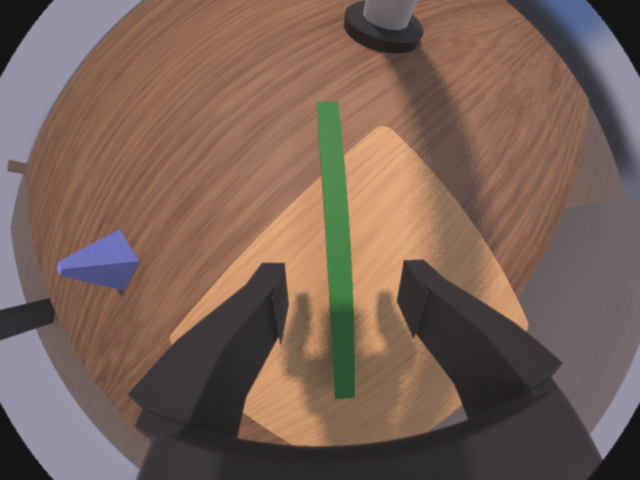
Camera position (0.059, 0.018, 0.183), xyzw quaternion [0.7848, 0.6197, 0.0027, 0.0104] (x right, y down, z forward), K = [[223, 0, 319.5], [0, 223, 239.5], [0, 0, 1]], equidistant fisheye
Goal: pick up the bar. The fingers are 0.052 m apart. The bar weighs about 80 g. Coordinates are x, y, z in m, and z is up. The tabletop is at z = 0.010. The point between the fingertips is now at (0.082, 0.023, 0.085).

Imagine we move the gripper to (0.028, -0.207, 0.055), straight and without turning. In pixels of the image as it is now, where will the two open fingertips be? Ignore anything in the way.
(77, 259) and (99, 261)

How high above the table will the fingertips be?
0.045 m

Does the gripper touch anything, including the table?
Yes.
